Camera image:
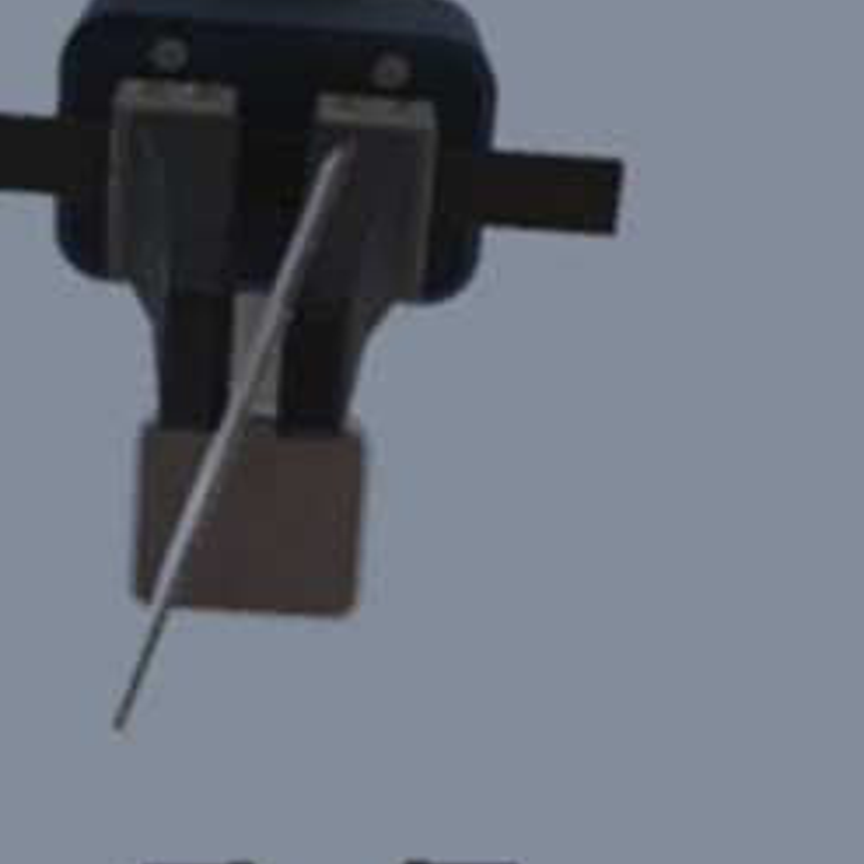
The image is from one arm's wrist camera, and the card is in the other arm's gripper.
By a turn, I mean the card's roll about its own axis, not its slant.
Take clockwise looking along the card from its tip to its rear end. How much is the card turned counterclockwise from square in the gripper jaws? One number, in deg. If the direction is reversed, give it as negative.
-18

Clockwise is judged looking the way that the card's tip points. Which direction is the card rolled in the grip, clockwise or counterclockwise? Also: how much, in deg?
counterclockwise, 18 degrees

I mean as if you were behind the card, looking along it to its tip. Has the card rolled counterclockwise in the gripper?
yes

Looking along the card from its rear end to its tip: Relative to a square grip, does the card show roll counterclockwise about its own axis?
yes
